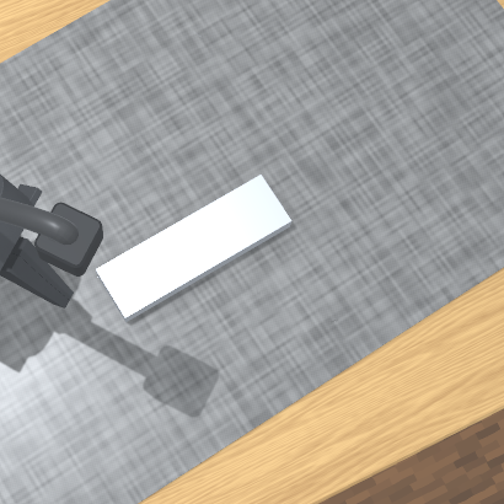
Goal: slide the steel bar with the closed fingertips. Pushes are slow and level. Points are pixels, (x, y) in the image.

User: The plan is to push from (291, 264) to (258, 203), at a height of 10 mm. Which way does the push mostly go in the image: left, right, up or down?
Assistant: up

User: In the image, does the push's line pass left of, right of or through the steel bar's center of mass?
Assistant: Right of it

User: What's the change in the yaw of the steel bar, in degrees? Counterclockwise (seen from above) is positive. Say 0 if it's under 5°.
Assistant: 26
